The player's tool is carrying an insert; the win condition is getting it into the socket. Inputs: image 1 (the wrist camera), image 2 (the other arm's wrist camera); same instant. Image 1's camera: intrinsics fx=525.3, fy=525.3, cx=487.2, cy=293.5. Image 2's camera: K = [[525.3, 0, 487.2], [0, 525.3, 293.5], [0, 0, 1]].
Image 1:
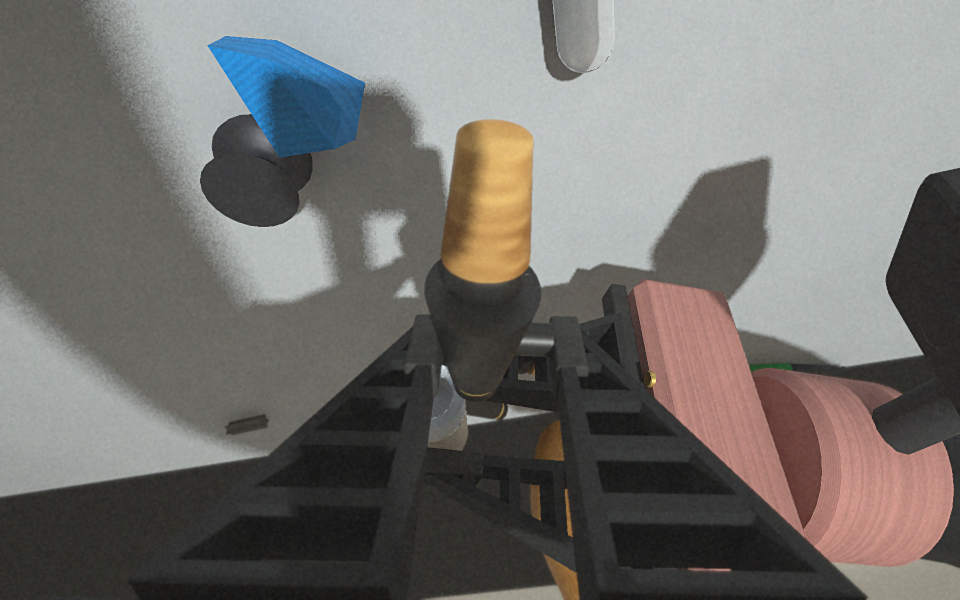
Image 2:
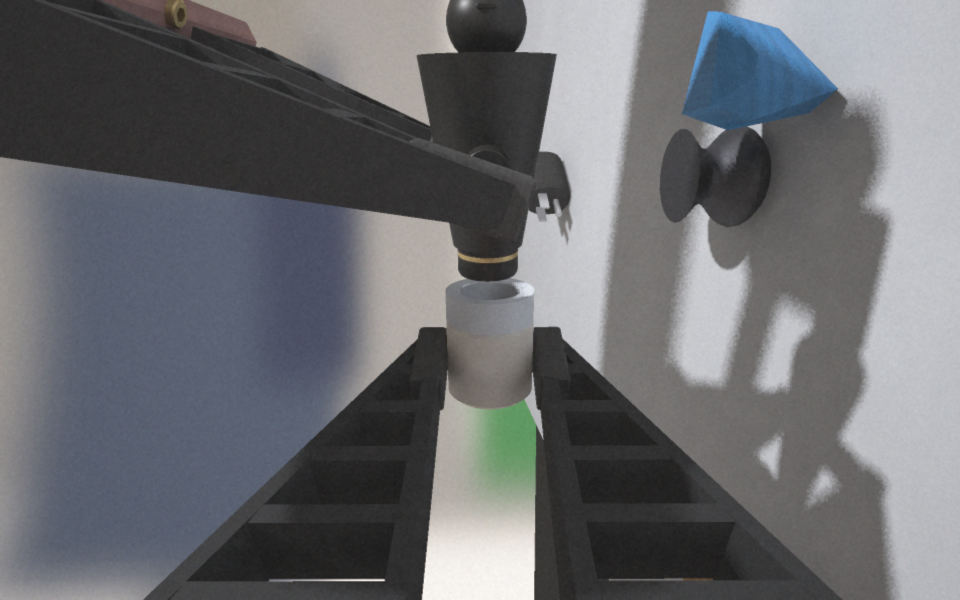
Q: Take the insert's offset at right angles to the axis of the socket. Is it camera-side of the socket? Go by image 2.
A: Yes.
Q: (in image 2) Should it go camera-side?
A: No.
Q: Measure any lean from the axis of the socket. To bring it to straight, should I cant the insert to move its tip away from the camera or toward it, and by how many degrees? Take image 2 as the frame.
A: Tip toward the camera, 3.6°
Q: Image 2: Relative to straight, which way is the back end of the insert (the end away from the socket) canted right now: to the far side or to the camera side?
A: Camera side
